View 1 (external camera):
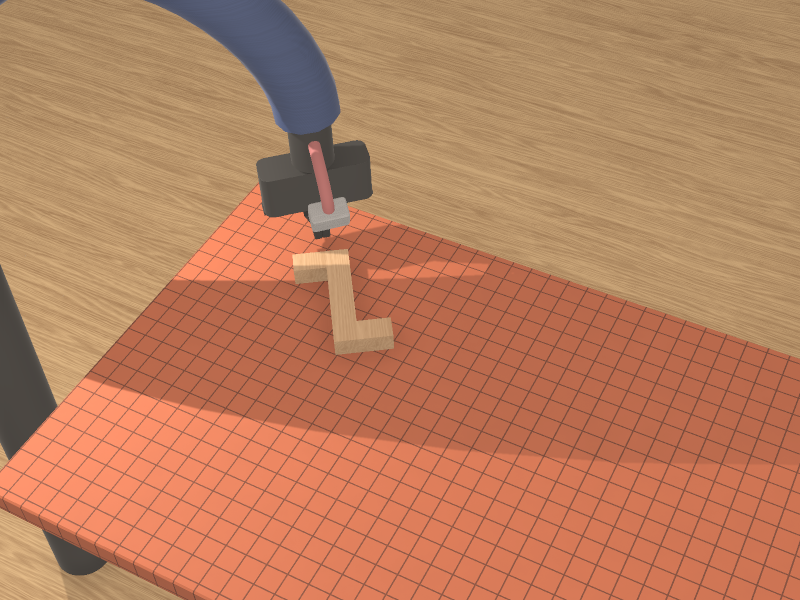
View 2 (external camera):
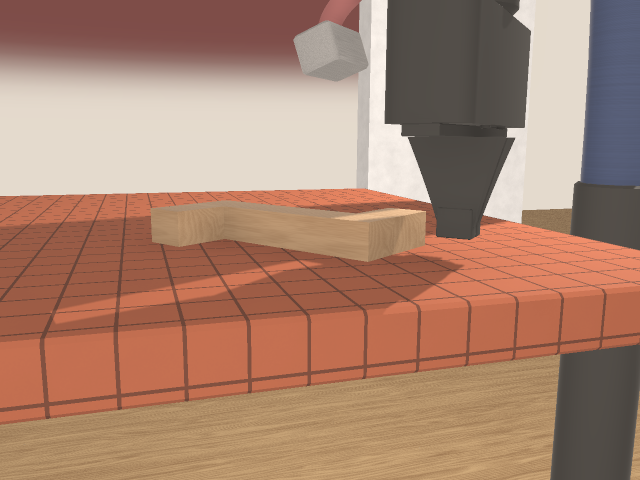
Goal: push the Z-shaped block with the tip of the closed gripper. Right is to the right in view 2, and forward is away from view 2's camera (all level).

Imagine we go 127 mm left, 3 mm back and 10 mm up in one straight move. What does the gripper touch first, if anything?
The Z-shaped block
